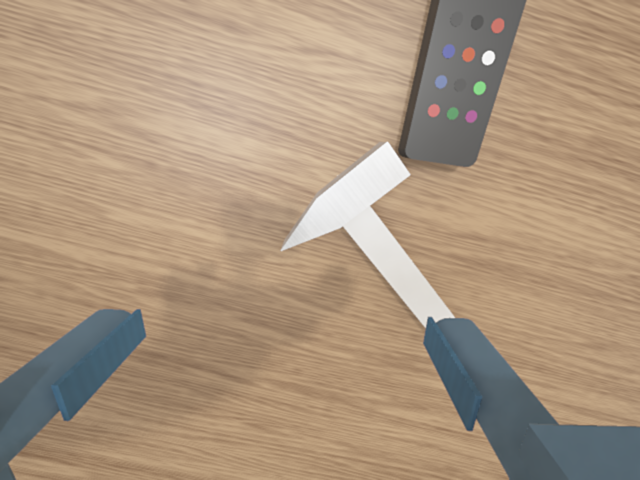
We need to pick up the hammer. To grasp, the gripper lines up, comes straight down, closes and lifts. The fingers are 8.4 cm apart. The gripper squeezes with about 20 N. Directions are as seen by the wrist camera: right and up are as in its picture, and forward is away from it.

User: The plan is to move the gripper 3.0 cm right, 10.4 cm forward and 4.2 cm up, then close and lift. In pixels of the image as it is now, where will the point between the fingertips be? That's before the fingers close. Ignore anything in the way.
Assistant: (349, 215)

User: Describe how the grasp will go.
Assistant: The fingers miss it, and close on air.
